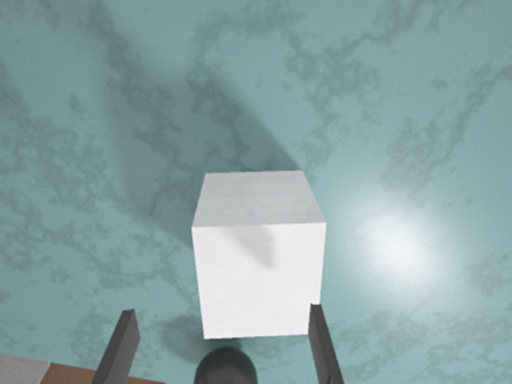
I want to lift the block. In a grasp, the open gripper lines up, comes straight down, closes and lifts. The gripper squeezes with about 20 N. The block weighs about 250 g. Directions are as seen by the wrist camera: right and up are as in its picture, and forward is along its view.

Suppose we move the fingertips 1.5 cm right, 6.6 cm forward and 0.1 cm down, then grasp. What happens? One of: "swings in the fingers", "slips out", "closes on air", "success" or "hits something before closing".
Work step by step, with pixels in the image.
Open fingertips: [198, 283] and [314, 279]
Their height above the table: 2.8 cm
Way in: clear.
The fingers overlap it by 3.7 cm from their tips.
Width at the pads: 6.0 cm
Once gripped, the pads press on it head-on.
Weight: about 250 g
Center of mass: [257, 248], 3.2 cm horizontally from the middle of where it's gripped
The pads can hold that.
Answer: success

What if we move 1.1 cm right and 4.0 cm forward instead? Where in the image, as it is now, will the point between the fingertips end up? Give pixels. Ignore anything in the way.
[249, 293]

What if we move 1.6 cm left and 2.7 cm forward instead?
[198, 300]

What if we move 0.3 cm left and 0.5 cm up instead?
[218, 308]
